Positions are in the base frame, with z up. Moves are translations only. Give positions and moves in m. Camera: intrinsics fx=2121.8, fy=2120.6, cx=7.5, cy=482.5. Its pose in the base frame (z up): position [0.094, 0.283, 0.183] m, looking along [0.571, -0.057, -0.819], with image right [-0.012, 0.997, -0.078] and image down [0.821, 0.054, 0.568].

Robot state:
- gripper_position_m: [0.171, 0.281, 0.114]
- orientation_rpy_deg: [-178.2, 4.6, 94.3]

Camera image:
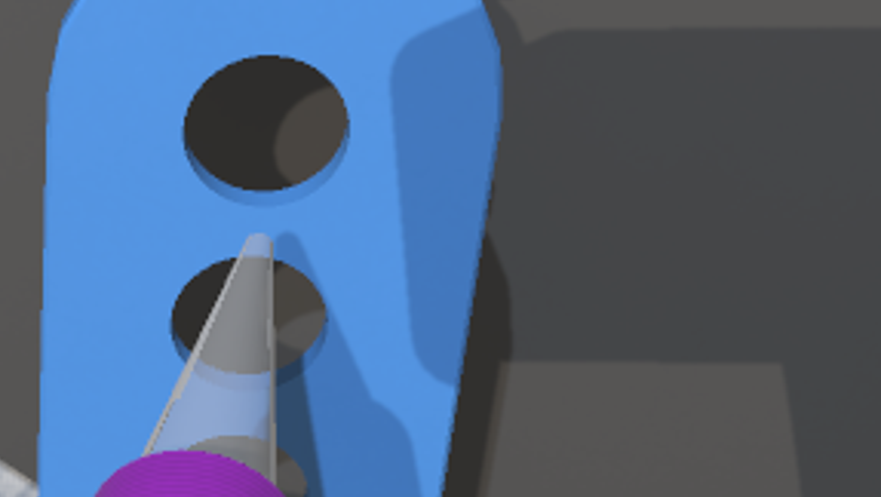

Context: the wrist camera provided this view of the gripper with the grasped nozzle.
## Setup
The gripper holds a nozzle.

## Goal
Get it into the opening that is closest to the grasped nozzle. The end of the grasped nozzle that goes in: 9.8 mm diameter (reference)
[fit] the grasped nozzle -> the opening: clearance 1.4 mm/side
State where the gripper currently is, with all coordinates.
[0.171, 0.281, 0.114]

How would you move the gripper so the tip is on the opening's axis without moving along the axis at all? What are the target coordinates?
[0.167, 0.281, 0.114]

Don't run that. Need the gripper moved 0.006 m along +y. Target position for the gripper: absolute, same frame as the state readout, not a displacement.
[0.171, 0.287, 0.114]

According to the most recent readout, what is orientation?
[-178.2, 4.6, 94.3]
